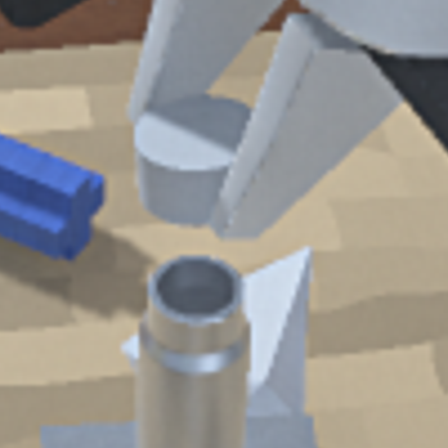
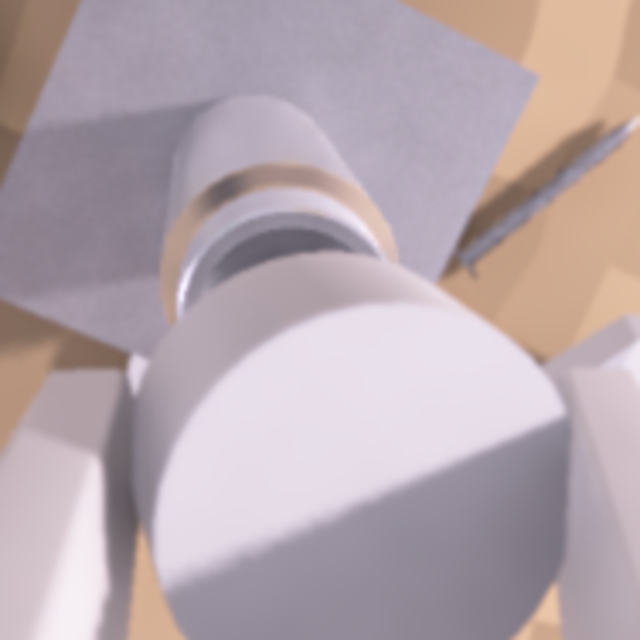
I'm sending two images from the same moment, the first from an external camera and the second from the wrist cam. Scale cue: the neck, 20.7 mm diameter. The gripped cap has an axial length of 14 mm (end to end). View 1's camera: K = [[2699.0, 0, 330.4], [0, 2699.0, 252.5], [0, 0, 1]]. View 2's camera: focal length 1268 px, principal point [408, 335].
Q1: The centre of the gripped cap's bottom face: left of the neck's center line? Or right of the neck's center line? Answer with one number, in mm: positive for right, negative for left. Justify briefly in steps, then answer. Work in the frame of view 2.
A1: Leading end at [317, 436], neck at [291, 318]
Gap along the axis ≈ 28.9 mm
Pushed straight on, it lands at [289, 325]
Its miss has a component of 2.8 px left
Scale that way ≈ 10.96 px/mm
Offset = 2.8 / 10.96 = 0.3 mm
Answer: -0.3

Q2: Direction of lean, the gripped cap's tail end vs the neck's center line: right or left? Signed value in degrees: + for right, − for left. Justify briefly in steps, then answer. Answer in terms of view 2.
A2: Leading end at [317, 436]
10 mm back along its center line: [357, 491]
If it were straight, that would be at [332, 493]
The difference has a component of 25.4 px right
At about 15.98 px/mm, that's 25.4 / 15.98 = 1.6 mm
Its tail end leans asin(1.6 / 10) = 9° that way, so its leading end points left
Answer: 9
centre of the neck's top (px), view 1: [196, 287]
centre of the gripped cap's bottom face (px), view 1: [203, 189]
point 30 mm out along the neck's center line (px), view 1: [200, 186]
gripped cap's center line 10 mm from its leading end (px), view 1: [200, 149]
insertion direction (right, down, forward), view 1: [-0.06, 0.70, 0.71]
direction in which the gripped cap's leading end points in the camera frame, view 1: [0.03, 0.79, 0.61]
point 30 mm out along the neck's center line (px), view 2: [321, 434]
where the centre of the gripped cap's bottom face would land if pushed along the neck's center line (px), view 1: [199, 287]

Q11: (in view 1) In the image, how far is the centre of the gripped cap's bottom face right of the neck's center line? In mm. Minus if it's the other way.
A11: 0.6

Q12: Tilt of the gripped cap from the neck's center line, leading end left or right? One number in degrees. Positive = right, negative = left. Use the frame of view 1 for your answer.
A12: 5
